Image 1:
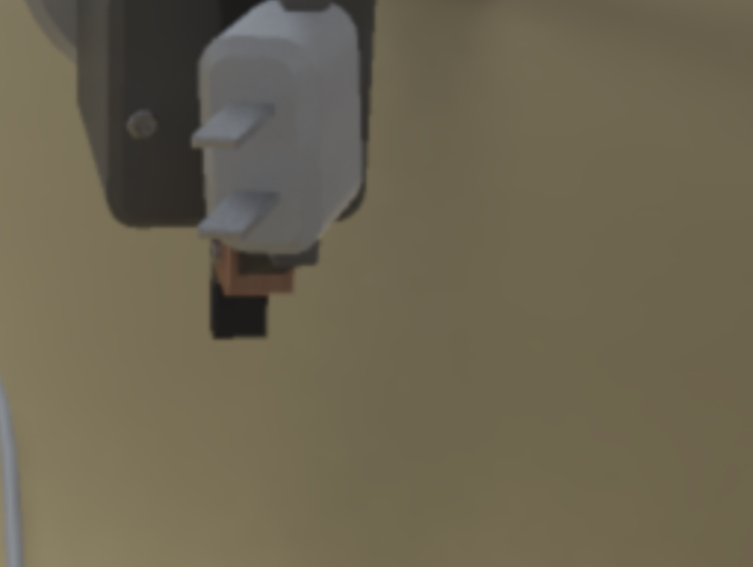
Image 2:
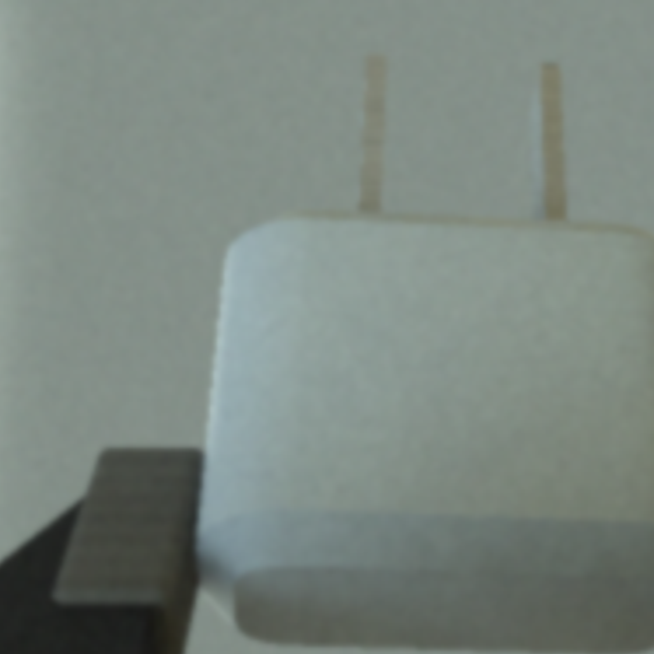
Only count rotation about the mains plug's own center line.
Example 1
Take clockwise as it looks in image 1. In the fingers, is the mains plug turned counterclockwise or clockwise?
Counterclockwise
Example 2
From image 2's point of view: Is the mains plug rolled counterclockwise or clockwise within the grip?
Clockwise
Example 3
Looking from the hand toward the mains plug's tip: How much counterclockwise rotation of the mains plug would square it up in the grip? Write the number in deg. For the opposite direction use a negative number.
4.8
